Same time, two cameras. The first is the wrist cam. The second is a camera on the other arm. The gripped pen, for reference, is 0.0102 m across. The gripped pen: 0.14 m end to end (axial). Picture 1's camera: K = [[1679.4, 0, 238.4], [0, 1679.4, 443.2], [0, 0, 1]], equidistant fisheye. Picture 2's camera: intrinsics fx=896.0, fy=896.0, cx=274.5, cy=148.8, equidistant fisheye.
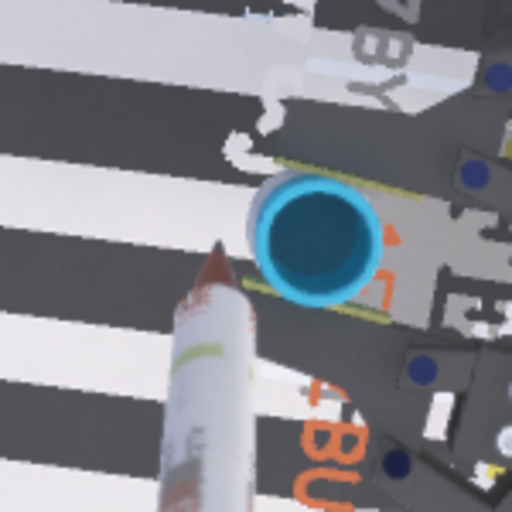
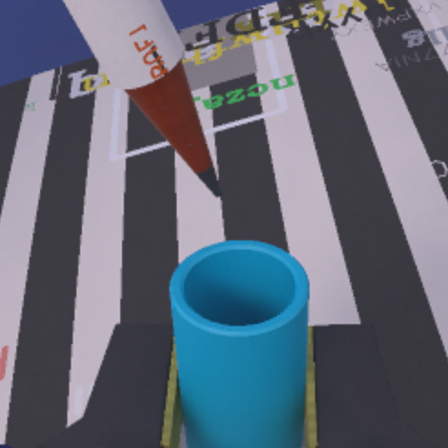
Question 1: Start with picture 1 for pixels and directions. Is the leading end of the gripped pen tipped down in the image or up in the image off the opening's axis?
up
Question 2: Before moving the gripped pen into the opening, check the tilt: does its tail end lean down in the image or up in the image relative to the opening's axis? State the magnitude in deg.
20.9° down
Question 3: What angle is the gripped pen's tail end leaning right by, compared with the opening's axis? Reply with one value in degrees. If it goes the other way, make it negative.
0.0
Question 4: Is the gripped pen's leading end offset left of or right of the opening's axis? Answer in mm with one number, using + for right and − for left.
-14.1
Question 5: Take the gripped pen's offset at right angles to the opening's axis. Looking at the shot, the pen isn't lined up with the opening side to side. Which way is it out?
Left
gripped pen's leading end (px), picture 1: [218, 243]
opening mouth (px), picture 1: [318, 243]
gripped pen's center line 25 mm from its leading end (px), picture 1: [214, 325]
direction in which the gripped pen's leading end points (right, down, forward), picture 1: [0.01, -0.52, 0.85]
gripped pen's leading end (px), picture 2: [218, 195]
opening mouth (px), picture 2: [239, 283]
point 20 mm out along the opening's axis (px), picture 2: [235, 157]
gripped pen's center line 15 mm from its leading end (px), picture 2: [174, 115]
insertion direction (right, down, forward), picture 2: [0.00, 0.82, 0.57]
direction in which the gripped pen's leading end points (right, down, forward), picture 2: [0.34, 0.72, 0.60]
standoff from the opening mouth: 4.0 mm
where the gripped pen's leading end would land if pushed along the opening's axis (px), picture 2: [219, 217]
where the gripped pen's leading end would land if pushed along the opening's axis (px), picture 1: [219, 241]
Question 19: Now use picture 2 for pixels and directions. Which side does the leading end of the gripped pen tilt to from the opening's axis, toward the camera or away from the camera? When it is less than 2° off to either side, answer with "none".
away
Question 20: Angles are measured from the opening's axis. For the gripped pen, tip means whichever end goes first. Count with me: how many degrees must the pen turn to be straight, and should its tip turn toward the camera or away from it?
4.0 degrees, toward the camera.
